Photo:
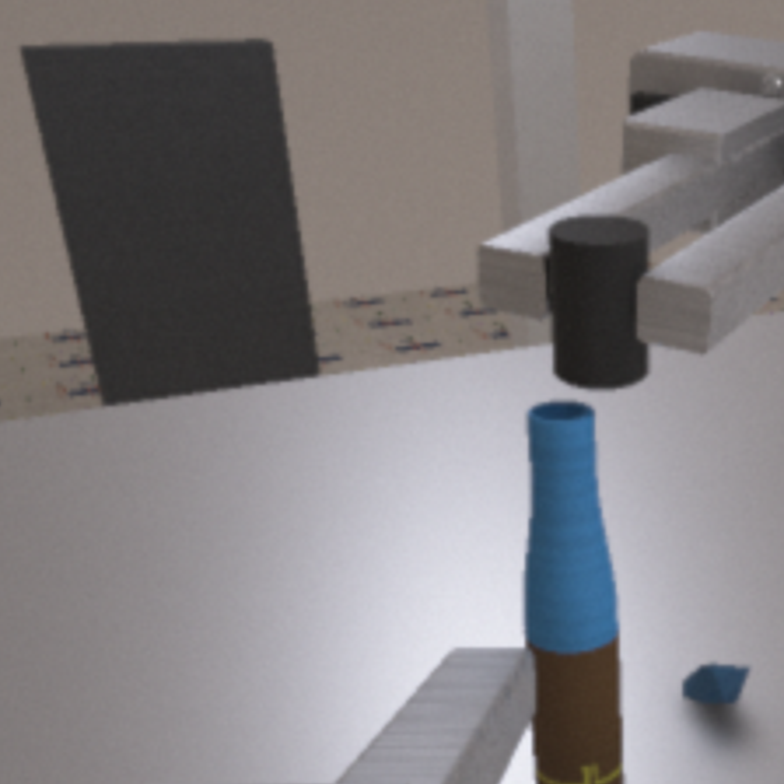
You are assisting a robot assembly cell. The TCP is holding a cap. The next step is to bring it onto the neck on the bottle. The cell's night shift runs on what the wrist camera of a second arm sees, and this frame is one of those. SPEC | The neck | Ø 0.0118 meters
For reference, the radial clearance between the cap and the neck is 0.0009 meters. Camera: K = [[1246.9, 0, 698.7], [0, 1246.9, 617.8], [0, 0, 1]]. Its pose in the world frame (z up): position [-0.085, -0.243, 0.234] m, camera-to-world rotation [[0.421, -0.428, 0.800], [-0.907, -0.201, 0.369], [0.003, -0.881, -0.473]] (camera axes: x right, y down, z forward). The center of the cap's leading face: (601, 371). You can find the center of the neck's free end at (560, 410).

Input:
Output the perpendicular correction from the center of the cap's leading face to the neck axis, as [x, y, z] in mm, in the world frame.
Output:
[-5.4, 5.3, 0.0]

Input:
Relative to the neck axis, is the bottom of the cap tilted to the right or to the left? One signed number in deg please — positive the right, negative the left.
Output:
-1

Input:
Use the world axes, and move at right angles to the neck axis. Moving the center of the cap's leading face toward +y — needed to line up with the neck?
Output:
Yes

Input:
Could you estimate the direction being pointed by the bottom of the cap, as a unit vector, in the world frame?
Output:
[0.07, 0.06, -1.00]

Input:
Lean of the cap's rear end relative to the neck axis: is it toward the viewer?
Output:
Yes

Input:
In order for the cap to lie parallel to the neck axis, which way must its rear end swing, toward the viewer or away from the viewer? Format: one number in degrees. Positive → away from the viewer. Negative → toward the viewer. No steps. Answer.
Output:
5

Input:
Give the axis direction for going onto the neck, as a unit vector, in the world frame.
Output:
[0.00, 0.00, -1.00]

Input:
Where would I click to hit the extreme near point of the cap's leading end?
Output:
(602, 390)

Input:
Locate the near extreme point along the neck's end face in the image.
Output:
(560, 422)

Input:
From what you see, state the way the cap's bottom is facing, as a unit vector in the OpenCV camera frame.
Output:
[-0.03, 0.83, 0.55]

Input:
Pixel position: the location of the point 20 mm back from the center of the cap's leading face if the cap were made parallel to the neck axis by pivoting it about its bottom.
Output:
(597, 253)

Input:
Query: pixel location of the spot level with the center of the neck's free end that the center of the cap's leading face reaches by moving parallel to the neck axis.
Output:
(602, 406)
